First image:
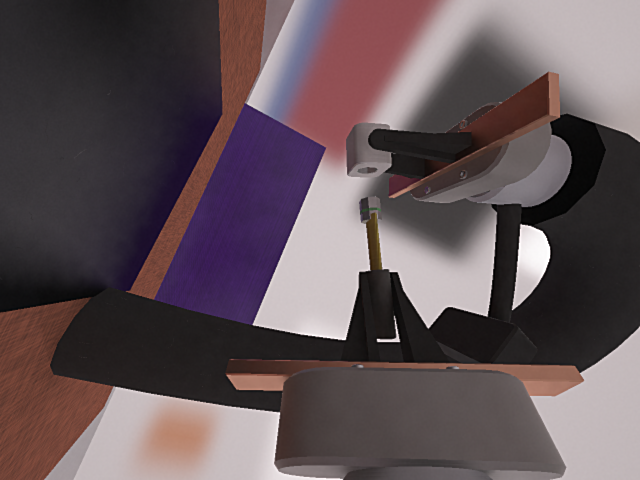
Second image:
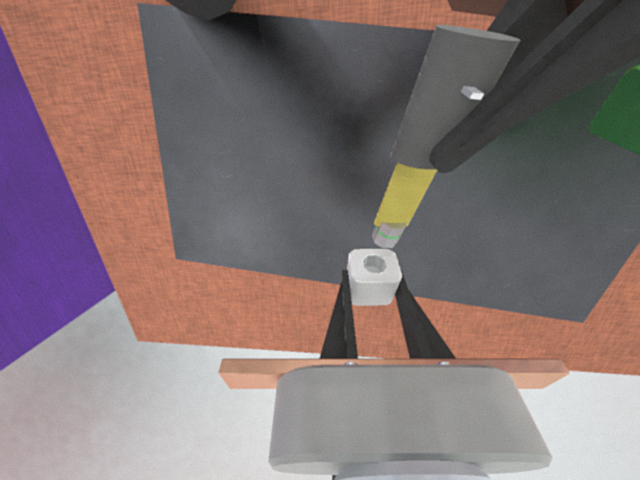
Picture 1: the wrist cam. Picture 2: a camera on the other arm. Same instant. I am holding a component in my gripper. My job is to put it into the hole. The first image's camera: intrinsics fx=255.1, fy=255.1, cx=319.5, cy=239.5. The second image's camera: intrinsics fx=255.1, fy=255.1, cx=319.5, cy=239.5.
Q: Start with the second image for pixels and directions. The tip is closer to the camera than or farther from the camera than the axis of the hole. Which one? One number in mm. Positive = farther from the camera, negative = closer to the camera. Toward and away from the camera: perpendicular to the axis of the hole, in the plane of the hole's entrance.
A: 0.6

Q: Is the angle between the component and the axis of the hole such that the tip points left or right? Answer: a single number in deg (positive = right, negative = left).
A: -7

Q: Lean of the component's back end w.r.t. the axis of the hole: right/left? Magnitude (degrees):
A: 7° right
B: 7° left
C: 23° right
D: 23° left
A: A
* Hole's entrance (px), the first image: (367, 170)
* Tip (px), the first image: (369, 199)
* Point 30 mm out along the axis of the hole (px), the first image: (369, 220)
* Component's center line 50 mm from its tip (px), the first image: (377, 285)
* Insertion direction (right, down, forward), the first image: [-0.02, -1.00, 0.07]
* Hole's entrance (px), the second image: (374, 263)
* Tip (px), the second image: (384, 239)
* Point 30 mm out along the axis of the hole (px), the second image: (385, 220)
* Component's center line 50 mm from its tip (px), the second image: (431, 136)
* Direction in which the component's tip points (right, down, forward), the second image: [-0.12, 0.67, 0.74]
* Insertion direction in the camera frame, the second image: [0.00, 0.68, 0.73]
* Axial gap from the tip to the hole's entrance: 18.1 mm
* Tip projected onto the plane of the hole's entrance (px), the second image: (377, 263)
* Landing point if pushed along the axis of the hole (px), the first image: (368, 169)

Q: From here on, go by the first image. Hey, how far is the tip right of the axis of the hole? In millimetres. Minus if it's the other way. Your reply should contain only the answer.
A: 0.6
